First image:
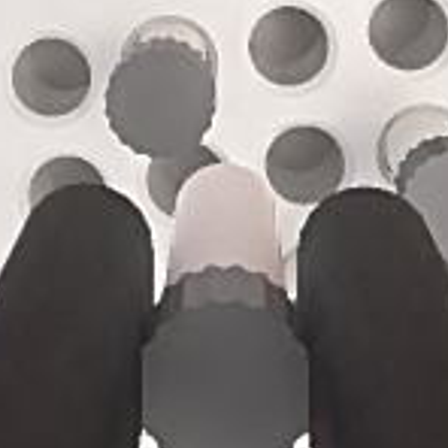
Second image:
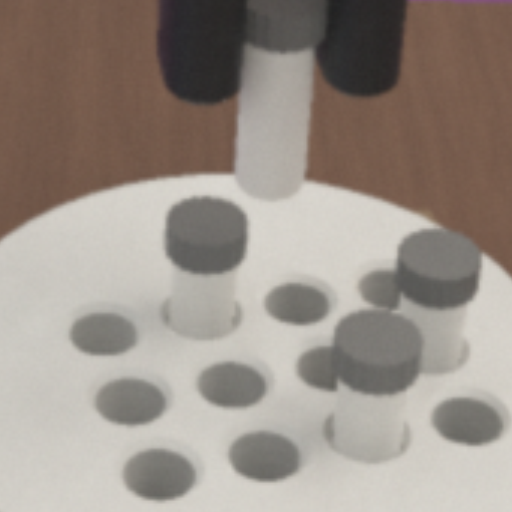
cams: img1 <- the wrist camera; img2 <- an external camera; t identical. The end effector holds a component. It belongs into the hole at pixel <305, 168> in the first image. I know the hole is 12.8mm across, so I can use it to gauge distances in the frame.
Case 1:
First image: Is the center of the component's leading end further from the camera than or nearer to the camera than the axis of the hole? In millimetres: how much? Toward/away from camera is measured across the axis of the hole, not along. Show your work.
The first image: tip at (225, 210), hole at (305, 168)
The second image: tip at (268, 182), hole at (331, 362)
Let g be the gap along the axis, d the offset away from the first image's camera, and s the offset to the right in the first image
s ≈ -11.6 mm
In the first image it looks 2.8 mm out along the axis: 0.34 g + 0.94 d + 0.1 s = 2.8
In the second image it looks 30.1 mm out along the axis: 0.76 g - 0.6 d + 0.25 s = 30.1
Solving: g = 36.4 mm, d = -8.9 mm
=> Nearer, 8.9 mm
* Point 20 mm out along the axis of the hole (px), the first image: (316, 218)
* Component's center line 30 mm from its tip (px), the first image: (225, 336)
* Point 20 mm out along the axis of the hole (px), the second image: (339, 276)
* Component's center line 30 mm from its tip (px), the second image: (280, 39)
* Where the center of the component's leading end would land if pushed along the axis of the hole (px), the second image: (256, 341)
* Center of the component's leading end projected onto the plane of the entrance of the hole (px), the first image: (225, 120)
